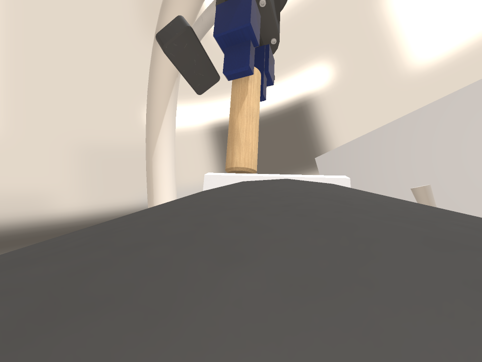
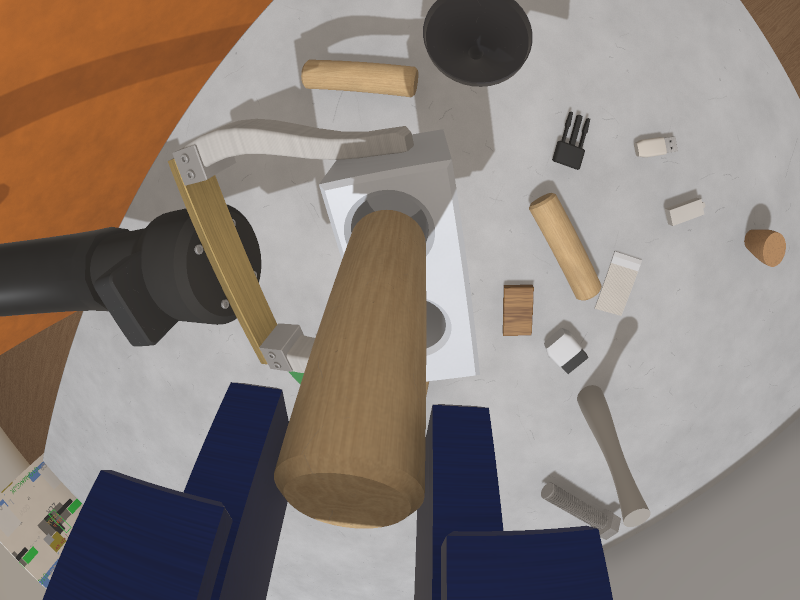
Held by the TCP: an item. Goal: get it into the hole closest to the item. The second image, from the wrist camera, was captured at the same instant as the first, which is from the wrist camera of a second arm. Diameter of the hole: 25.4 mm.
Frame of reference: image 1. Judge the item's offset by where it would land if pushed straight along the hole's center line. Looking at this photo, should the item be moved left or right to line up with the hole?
It should be moved left.

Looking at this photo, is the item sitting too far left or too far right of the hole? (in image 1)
It's sitting too far right.
